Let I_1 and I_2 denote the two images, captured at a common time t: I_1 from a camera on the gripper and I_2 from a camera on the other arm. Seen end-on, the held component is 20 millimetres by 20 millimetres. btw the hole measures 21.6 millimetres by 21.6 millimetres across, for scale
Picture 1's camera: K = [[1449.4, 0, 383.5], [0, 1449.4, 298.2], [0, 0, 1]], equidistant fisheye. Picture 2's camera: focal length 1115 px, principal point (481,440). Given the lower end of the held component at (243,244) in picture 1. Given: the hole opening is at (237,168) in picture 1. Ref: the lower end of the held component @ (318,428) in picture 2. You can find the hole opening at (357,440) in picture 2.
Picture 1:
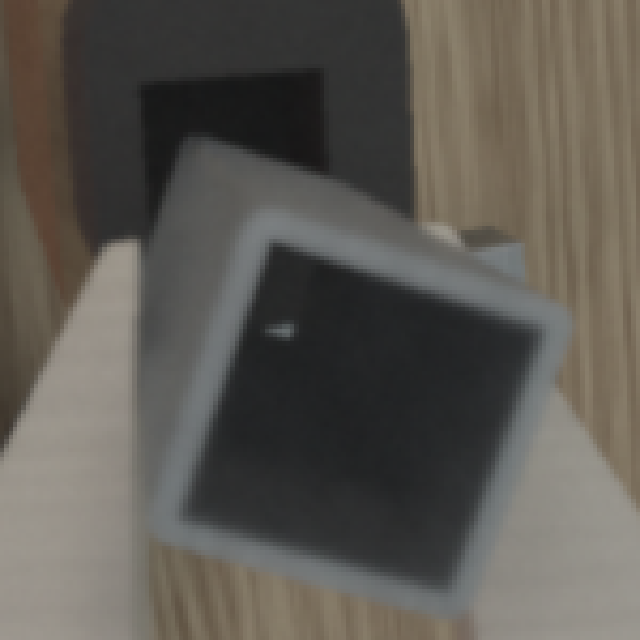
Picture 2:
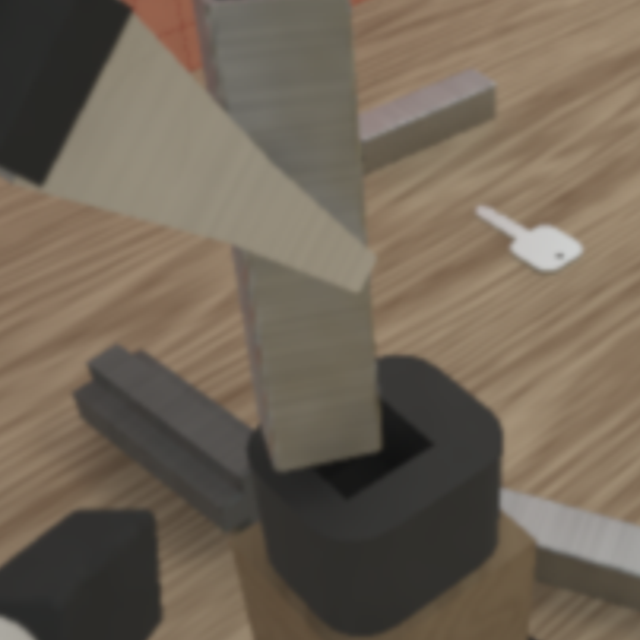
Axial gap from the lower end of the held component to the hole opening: 7.5 mm
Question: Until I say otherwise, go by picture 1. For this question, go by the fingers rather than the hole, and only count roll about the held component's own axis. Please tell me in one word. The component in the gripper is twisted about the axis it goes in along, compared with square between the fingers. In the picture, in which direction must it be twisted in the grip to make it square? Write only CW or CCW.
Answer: CCW
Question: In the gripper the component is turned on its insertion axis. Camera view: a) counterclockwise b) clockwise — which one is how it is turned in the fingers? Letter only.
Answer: b
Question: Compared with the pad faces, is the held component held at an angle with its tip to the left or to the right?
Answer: Left
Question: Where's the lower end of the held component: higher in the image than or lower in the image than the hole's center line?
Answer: Lower
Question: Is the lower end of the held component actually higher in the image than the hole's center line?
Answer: No
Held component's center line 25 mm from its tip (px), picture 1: (265,277)
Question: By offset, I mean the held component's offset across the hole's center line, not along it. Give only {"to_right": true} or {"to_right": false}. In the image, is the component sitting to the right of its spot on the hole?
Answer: {"to_right": false}
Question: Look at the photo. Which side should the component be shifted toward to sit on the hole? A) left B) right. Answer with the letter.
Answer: B
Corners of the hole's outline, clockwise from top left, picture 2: (279,436), (367,385), (435,444), (346,500)
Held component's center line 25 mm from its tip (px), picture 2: (305,315)
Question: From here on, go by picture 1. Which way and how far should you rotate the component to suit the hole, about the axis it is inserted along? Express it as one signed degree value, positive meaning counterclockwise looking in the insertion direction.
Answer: +23°
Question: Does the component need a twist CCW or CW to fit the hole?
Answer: It needs a 23° twist CCW.
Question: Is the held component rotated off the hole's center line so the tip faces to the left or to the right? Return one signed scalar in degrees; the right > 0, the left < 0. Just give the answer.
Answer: 7
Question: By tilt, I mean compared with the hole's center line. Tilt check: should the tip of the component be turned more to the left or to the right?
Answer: left
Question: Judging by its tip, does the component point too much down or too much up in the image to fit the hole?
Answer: down
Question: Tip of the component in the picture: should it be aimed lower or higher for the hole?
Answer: higher
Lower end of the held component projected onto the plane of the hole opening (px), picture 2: (321,455)
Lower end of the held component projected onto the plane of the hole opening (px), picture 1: (229,232)
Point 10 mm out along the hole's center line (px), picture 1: (256,181)
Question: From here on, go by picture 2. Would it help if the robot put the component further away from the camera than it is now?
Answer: Yes
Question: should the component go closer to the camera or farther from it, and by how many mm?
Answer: farther from the camera, 2.8 mm
